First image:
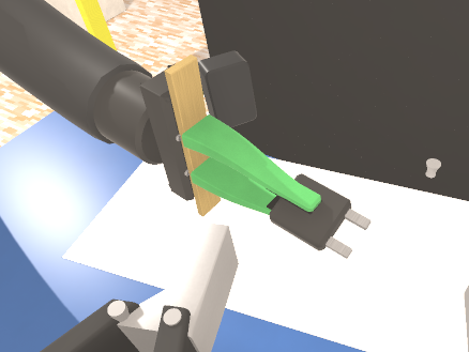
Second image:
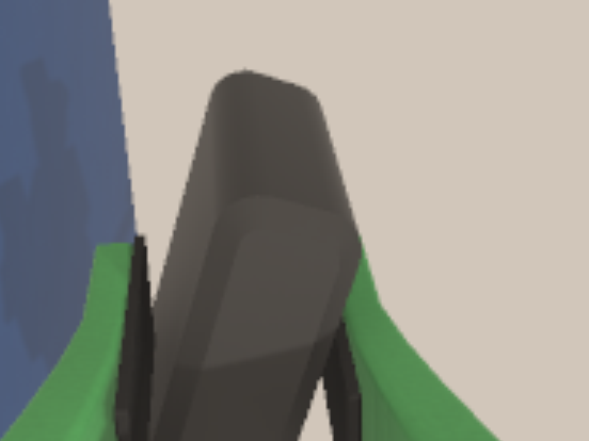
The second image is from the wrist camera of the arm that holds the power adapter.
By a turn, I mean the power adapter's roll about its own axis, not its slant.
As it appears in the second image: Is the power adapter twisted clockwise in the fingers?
Yes

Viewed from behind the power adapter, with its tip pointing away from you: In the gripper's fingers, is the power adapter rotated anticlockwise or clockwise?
Clockwise
